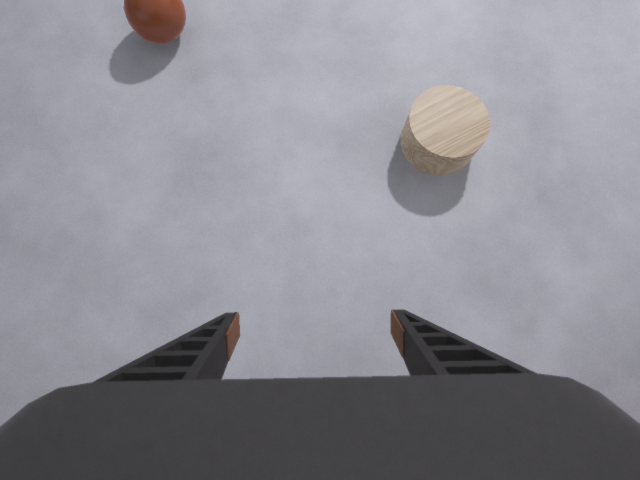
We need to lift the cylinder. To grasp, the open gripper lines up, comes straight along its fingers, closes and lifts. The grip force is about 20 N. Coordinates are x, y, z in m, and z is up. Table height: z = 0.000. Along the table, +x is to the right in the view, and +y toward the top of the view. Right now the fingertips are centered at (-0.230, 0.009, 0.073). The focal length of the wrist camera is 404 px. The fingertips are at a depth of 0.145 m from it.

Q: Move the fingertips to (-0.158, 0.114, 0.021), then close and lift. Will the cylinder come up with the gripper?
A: Yes.
